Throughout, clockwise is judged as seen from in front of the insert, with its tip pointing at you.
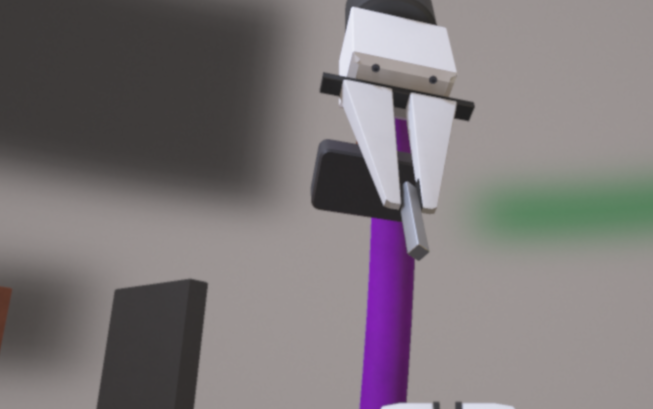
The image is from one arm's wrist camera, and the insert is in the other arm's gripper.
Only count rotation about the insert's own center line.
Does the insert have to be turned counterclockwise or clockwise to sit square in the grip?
Counterclockwise
